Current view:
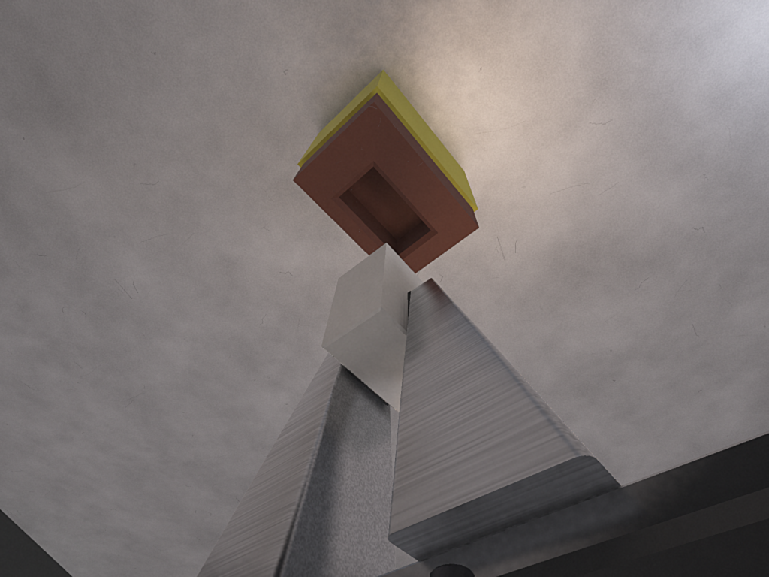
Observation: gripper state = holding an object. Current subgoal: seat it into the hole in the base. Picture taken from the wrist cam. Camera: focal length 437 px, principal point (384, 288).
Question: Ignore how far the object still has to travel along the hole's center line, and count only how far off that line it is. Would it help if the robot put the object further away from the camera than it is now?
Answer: No

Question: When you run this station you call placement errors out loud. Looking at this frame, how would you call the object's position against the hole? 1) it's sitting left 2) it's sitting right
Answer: 2
